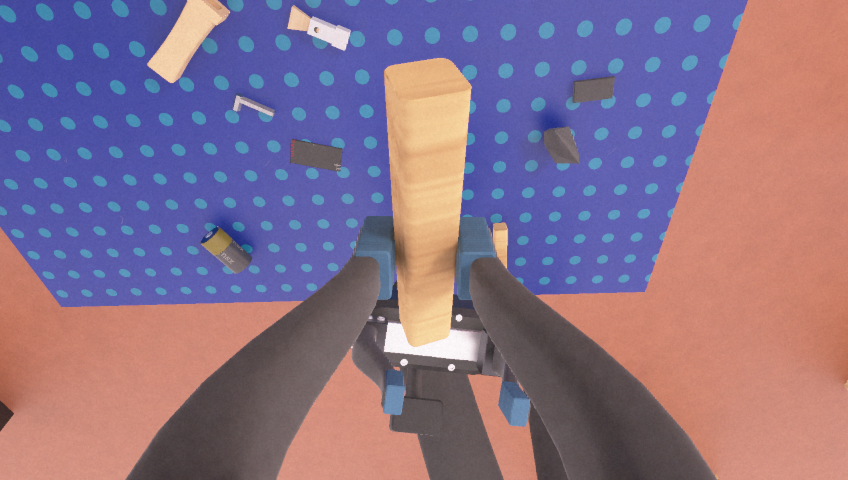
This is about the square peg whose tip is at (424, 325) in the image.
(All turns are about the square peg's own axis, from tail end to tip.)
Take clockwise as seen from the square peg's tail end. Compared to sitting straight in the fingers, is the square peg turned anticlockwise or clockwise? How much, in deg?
19° anticlockwise
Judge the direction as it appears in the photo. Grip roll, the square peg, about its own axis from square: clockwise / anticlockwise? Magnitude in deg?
19° anticlockwise
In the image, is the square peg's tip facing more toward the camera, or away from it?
away
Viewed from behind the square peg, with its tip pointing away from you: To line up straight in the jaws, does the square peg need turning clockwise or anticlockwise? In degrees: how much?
19° clockwise
